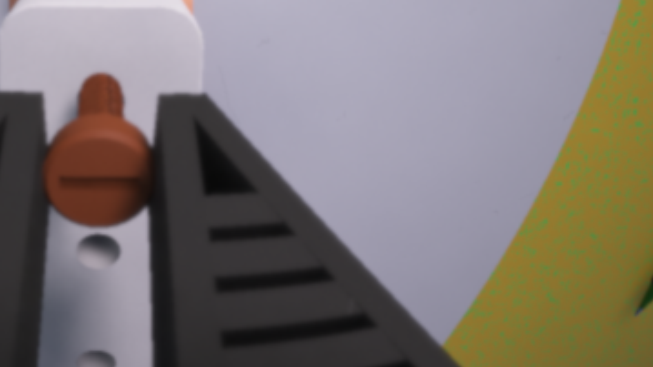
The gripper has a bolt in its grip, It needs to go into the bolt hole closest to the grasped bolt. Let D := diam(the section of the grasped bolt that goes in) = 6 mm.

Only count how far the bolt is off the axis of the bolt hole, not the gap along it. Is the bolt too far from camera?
No
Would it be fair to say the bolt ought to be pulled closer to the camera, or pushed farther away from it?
pushed
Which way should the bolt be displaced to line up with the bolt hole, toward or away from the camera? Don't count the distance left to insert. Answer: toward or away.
away
